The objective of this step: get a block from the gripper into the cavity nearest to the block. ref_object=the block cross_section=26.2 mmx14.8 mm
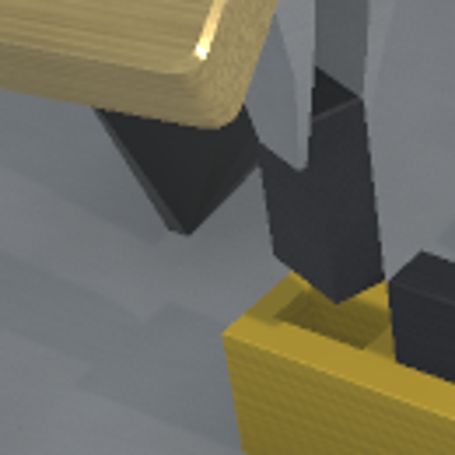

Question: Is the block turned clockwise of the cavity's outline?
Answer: Yes.
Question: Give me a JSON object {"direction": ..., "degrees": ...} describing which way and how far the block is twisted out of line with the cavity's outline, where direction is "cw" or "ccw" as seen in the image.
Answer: {"direction": "cw", "degrees": 19}
